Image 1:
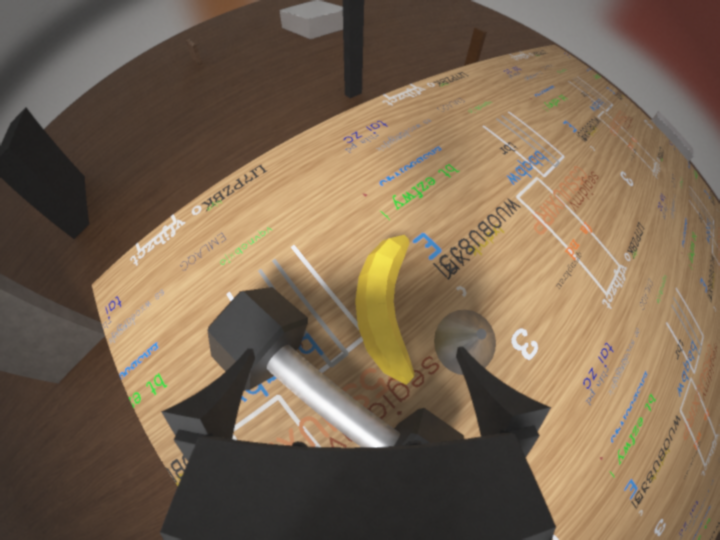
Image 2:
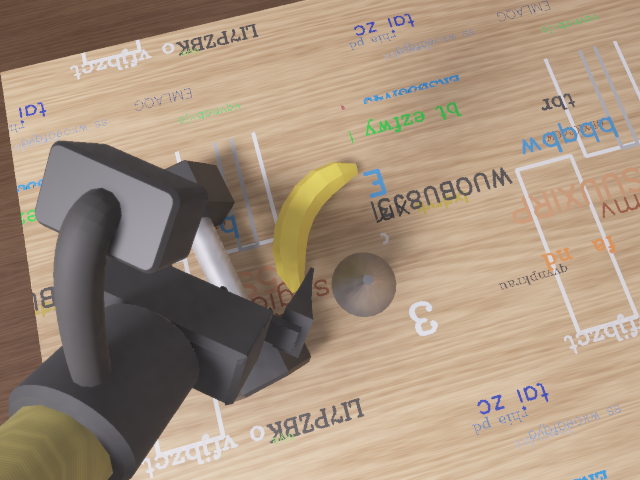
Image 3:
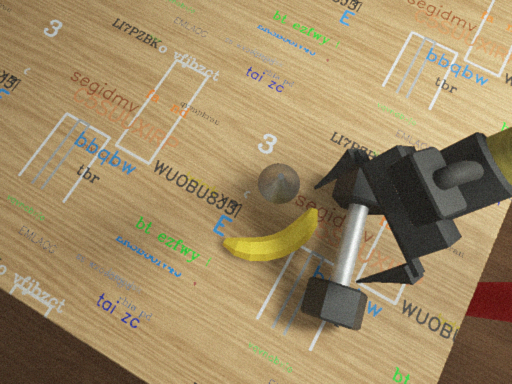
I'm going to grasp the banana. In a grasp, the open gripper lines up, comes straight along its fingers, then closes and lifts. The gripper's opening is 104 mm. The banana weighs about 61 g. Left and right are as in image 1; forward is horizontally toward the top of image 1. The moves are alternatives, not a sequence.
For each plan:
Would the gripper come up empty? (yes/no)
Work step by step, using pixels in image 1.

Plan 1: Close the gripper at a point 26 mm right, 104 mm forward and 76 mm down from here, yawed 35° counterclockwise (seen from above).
Open fingertips: [335, 274] and [430, 213]
Their height above the table: 19 mm
Way in: clear.
The fingers overlap it by 13 mm from their tips.
They meet a corner or a slope.
That's too steep for friction to hold.
Answer: yes

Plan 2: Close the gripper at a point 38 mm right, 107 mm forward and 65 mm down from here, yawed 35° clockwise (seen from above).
Open fingertips: [351, 204] and [456, 266]
Their height above the table: 30 mm
Way in: clear.
Between the pads: nothing. They close 8 mm to the side of it.
Answer: yes
